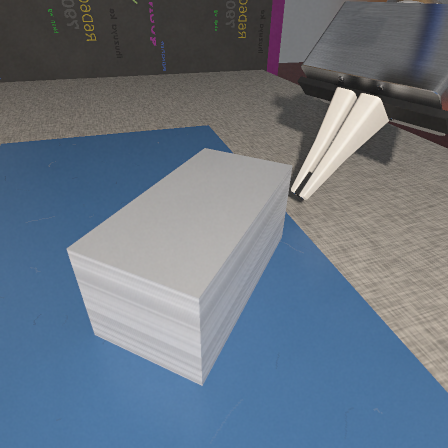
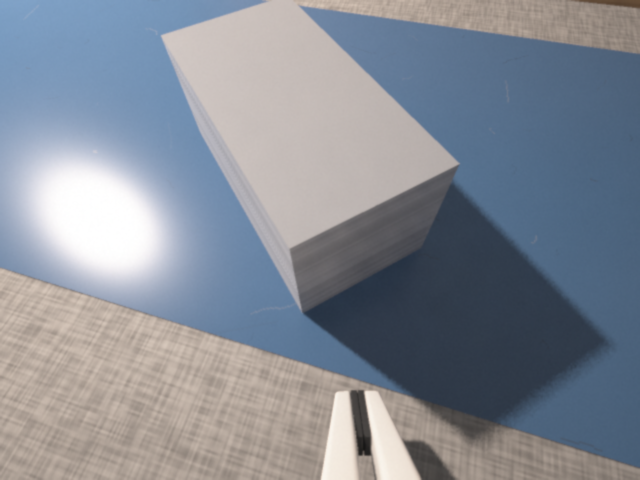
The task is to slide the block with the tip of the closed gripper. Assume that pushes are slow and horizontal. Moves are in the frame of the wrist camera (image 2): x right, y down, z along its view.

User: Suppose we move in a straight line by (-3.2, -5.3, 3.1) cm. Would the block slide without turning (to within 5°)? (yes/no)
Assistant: no
